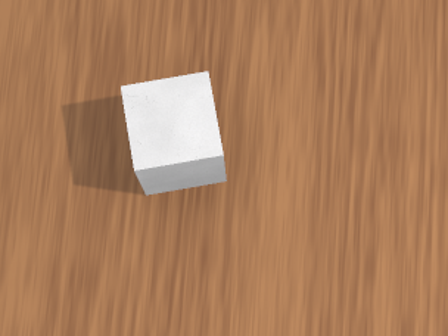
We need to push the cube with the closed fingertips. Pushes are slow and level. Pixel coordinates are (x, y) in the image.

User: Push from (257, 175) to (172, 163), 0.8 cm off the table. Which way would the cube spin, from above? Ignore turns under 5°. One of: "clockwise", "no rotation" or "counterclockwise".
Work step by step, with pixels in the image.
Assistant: In the image, it goes mostly left.
The center of mass is at (175, 135). Projected to the push's height, it's at (178, 144).
The push's line passes below the center of mass.
Pushing left, below the center of mass, turns it clockwise.
Answer: clockwise
